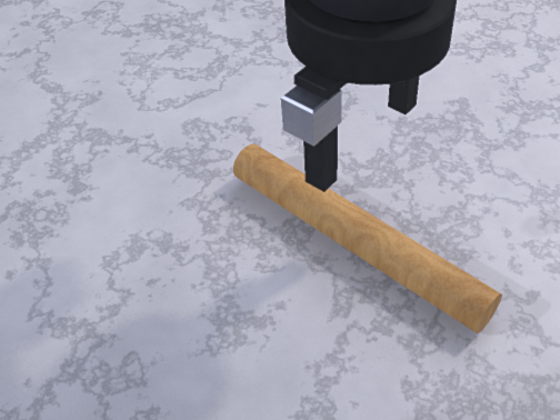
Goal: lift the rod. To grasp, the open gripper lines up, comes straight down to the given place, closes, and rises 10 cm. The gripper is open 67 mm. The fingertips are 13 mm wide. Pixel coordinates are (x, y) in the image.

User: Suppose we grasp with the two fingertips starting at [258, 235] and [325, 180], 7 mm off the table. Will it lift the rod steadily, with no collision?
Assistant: Yes
